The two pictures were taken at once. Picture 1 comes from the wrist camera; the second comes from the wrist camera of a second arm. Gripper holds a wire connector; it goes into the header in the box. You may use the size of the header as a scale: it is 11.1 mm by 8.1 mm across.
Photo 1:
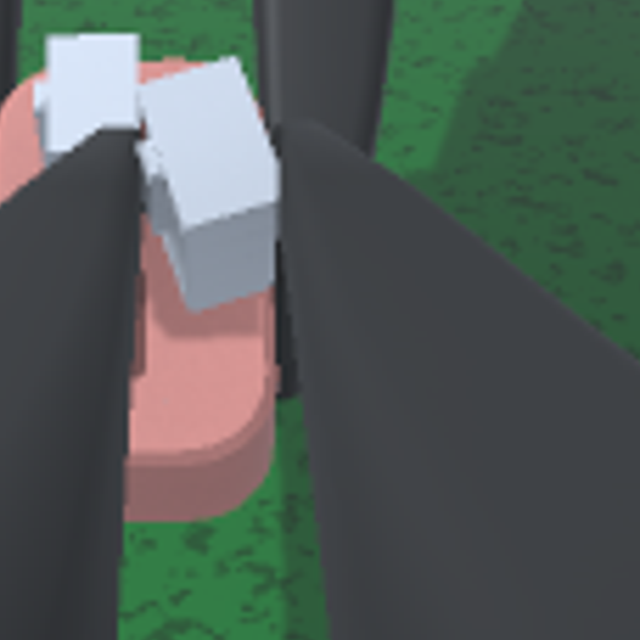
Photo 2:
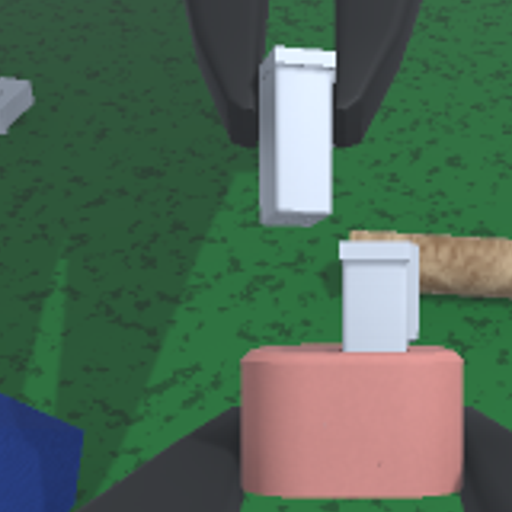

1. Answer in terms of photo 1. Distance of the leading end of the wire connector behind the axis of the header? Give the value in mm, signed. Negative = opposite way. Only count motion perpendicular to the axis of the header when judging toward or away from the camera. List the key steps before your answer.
Photo 1: tip at (212, 244), header at (101, 322)
Photo 2: tip at (295, 219), header at (371, 346)
Let g be the gap along the axis, d the offset away from photo 1's camera, and s the offset to the right in photo 1
s ≈ 10.1 mm
In photo 1 it looks 5.0 mm out along the axis: 0.41 g + 0.91 d - 0.06 s = 5.0
In photo 2 it looks 16.8 mm out along the axis: 1.0 g - 0.03 d = 16.8
Solving: g = 16.8 mm, d = -1.4 mm
So: -1.4
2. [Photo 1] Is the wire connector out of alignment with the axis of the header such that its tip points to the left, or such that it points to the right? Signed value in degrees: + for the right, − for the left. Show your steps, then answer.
Tip at (212, 244)
20 mm back along its center line: (210, 144)
If it were straight, that would be at (208, 124)
The difference has a component of 0.2 px to the right
At about 13.57 px/mm, that's 0.2 / 13.57 = 0.0 mm
Its rear end leans asin(0.0 / 20) = 0° that way
So: 0
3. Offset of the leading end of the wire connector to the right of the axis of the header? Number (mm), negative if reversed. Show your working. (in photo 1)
Tip at (212, 244), header at (101, 322)
Gap along the axis ≈ 16.8 mm
Pushed straight in, it lands at (214, 328)
Its miss has a component of 112.5 px to the right
Scale that way ≈ 11.11 px/mm
Offset = 112.5 / 11.11 = 10.1 mm
So: 10.1
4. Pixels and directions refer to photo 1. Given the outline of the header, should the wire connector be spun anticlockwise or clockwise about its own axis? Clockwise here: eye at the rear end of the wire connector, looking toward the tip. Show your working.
Across its tip, its midline runs from (168, 258) to (255, 231)
Matched to the header, that would run from (166, 246) to (257, 243)
So it's rolled about 17° anticlockwise
So: Clockwise
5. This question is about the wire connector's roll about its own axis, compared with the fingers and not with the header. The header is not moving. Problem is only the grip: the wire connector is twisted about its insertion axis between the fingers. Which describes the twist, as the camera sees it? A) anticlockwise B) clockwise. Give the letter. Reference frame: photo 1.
A
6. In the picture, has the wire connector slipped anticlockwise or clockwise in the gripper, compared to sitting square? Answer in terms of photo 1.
anticlockwise
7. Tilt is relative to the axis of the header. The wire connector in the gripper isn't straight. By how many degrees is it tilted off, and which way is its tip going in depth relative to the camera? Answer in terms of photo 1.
5°, tip away from the camera
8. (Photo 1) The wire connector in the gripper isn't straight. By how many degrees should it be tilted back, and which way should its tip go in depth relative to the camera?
5°, tip toward the camera
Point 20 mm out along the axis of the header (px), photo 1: (86, 222)
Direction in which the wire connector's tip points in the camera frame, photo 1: [0.04, 0.40, 0.92]
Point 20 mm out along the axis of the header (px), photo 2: (371, 194)
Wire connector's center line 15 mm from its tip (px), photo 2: (294, 106)
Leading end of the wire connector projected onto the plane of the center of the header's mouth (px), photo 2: (295, 346)
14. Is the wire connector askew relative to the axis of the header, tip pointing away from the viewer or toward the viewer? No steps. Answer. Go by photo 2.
Toward
